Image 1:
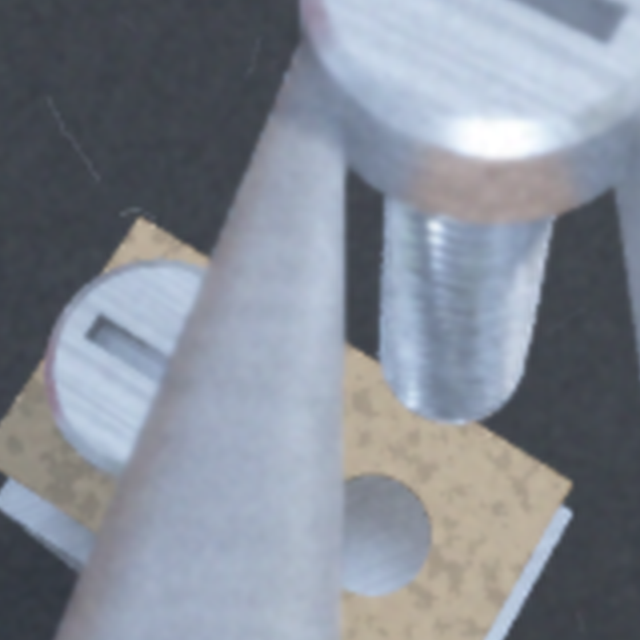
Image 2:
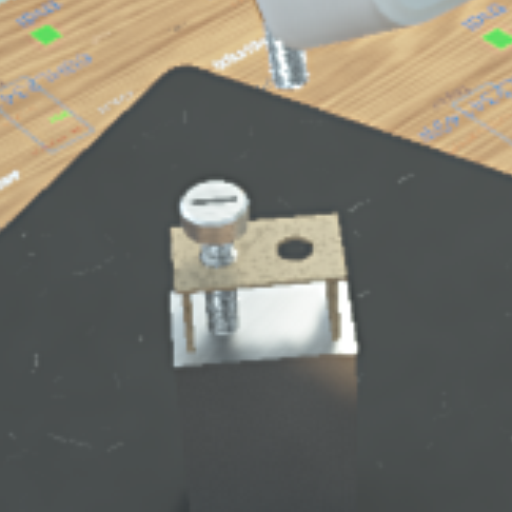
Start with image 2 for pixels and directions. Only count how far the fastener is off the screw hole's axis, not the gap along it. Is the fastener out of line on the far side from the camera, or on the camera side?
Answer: On the far side from the camera, 8.5 mm.
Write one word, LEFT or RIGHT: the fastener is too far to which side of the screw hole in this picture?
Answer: RIGHT
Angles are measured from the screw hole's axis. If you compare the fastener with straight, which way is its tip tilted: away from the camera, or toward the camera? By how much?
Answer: Toward the camera, 8.7 degrees
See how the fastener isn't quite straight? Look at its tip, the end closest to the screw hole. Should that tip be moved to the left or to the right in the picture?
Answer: Left
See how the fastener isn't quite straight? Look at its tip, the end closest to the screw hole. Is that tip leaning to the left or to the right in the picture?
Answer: Right
